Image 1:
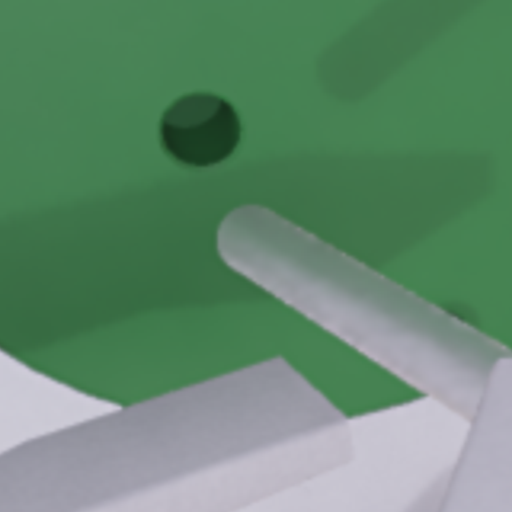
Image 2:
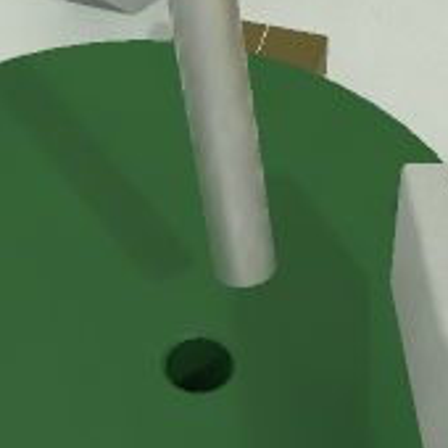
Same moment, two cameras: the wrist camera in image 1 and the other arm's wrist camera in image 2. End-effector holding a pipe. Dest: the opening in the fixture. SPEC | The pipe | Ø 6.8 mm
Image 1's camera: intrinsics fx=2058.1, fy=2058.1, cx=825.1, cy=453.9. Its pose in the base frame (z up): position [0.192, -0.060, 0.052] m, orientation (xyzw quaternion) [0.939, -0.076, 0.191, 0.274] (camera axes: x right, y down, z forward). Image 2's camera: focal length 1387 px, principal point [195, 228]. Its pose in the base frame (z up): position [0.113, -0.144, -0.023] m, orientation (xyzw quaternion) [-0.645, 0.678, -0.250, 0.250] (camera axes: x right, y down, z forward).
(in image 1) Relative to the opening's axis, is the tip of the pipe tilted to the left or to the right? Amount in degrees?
Left, 14 degrees
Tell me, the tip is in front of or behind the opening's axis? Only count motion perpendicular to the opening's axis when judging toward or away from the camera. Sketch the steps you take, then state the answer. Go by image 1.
Image 1: tip at [250, 238], opening at [202, 132]
Image 2: tip at [245, 267], opening at [199, 362]
Let g be the gap along the axis, d the offset away from image 1's camera, and s the offset to the right in image 1
s ≈ 0.0 mm
In image 1 it looks 11.2 mm out along the axis: 0.39 g + 0.92 d = 11.2
In image 2 it looks 10.2 mm out along the axis: 0.59 g + 0.17 d + 0.79 s = 10.2
Solving: g = 15.7 mm, d = 5.5 mm
=> Behind
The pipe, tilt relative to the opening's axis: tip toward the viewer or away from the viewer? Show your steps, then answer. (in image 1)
Tip at [250, 238]
30 mm back along its center line: [378, 317]
If it were straight, that would be at [312, 375]
The difference has a component of 22.3 px toward the viewer
At about 9.9 px/mm, that's 22.3 / 9.9 = 2.3 mm
Its tail end leans asin(2.3 / 30) = 4° that way, so its tip points away from the viewer
=> Away
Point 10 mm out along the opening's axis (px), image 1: [219, 168]
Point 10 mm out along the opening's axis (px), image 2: [197, 310]
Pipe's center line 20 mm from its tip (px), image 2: [220, 113]
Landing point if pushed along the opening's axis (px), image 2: [244, 353]
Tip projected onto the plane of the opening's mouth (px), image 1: [222, 177]
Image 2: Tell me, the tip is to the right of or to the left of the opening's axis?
Right
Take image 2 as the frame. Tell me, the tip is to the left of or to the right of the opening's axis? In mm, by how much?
Right, 5.4 mm
